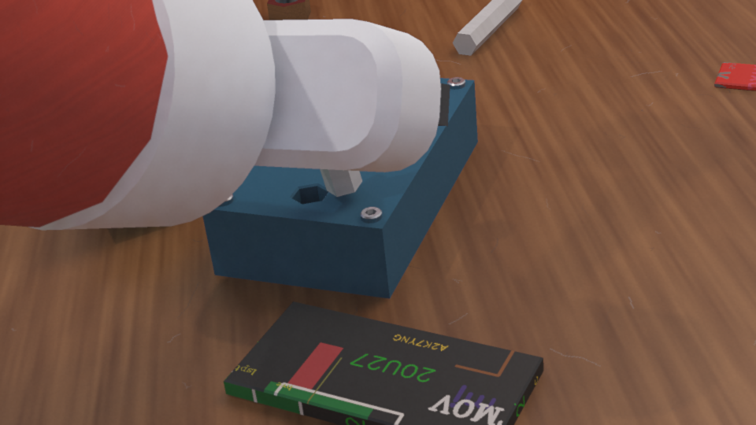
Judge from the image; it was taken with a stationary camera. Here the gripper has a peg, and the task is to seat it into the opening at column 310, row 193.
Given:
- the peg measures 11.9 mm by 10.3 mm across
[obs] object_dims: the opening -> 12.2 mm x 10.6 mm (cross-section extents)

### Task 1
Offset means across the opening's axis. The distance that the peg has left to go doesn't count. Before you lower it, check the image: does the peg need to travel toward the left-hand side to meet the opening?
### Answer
Yes

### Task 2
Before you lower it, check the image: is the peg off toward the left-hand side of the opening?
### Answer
No

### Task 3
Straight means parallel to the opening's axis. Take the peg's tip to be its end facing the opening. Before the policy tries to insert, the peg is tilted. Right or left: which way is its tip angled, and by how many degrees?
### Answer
Right, 9 degrees

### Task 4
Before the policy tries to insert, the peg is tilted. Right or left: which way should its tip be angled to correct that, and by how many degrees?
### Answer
Left, 9 degrees

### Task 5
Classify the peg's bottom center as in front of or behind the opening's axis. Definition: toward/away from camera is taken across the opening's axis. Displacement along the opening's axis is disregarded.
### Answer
in front

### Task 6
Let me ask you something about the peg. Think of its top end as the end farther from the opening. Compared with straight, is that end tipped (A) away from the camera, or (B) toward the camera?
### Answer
B

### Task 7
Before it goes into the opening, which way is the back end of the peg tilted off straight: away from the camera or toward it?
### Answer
The back end is tilted 3° toward the camera.

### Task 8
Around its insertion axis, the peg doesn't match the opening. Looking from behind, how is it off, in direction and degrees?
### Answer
Clockwise by 5°

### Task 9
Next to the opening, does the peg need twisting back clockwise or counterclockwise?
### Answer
counterclockwise
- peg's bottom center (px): [344, 185]
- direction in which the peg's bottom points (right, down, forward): [0.23, 0.79, 0.57]
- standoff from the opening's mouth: 4.3 mm
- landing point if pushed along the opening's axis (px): [346, 197]
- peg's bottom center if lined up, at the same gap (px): [308, 182]
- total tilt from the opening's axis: 9 deg
